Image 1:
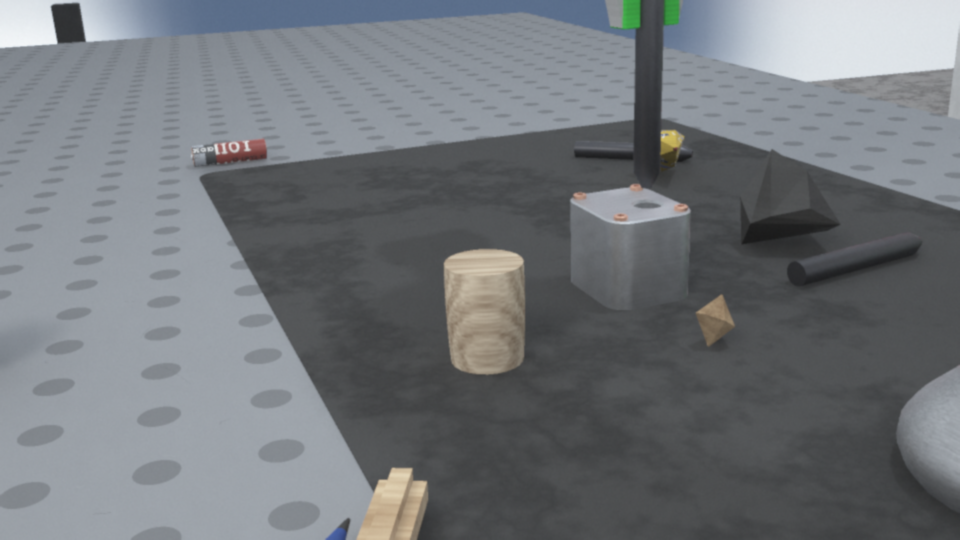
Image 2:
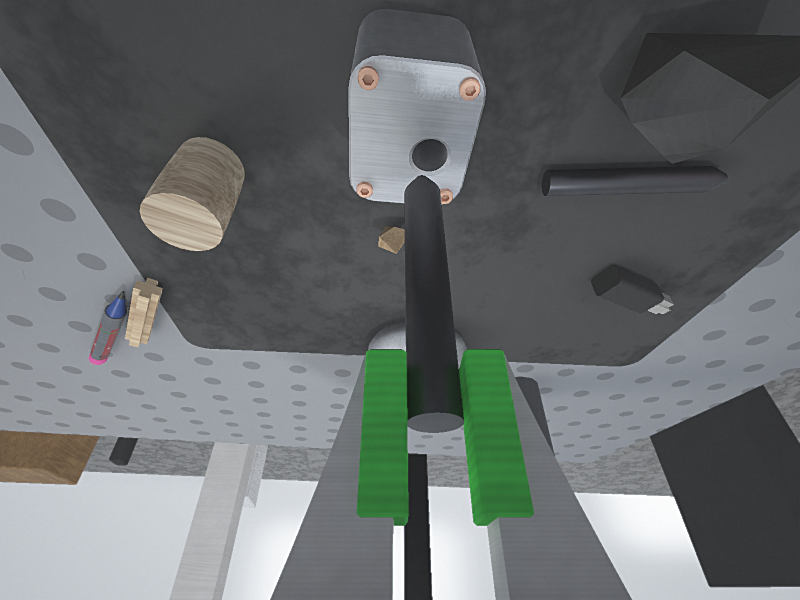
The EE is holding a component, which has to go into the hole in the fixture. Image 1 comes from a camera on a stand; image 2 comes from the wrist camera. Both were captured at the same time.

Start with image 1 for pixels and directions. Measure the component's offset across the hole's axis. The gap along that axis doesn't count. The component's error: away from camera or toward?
Toward the camera.
